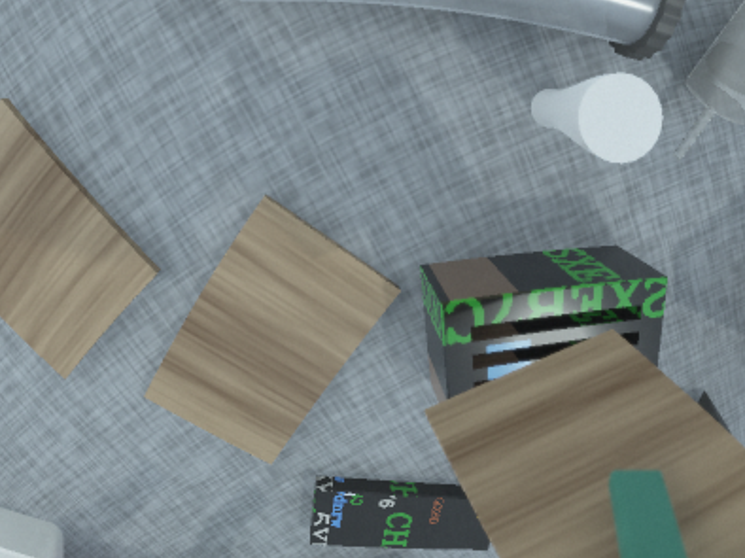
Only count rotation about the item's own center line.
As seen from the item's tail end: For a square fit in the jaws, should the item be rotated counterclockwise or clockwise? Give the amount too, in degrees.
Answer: Clockwise, 13 degrees
